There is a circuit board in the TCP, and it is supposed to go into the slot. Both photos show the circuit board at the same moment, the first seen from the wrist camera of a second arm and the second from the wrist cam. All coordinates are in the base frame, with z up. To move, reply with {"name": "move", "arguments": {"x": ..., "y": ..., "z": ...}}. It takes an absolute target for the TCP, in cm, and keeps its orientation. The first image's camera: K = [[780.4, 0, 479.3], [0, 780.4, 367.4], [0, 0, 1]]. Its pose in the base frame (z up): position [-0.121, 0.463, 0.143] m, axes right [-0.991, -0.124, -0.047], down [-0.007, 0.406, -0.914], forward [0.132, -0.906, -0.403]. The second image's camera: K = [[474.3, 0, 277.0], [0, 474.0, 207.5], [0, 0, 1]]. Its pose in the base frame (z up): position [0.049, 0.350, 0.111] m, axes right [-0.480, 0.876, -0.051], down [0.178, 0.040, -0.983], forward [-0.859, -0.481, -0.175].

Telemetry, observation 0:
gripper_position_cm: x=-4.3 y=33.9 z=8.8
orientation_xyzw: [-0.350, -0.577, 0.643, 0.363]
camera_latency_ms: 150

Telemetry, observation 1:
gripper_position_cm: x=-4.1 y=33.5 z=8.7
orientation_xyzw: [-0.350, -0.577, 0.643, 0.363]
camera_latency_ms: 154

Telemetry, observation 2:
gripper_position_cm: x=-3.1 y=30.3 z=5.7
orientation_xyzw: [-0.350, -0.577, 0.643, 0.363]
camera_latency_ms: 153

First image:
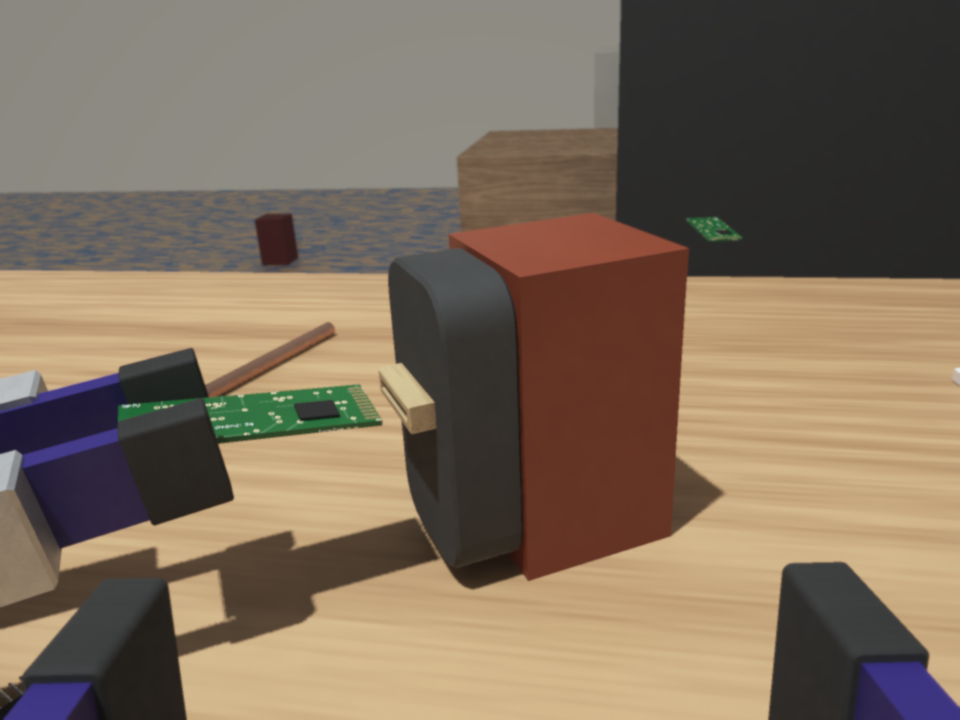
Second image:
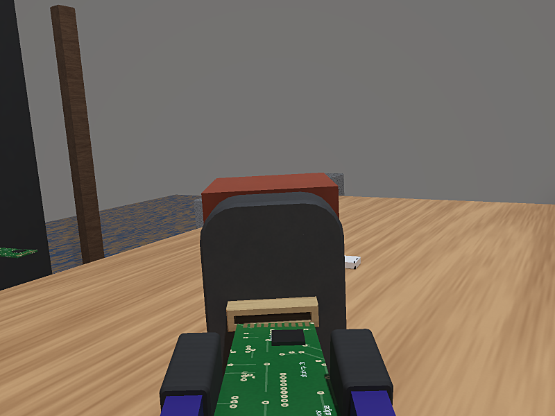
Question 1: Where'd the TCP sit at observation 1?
x=-4.1 y=33.5 z=8.7
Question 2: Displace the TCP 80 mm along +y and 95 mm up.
{"name": "move", "arguments": {"x": -3.1, "y": 38.3, "z": 15.2}}
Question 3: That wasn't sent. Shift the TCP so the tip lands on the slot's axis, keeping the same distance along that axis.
{"name": "move", "arguments": {"x": -3.1, "y": 30.2, "z": 5.7}}
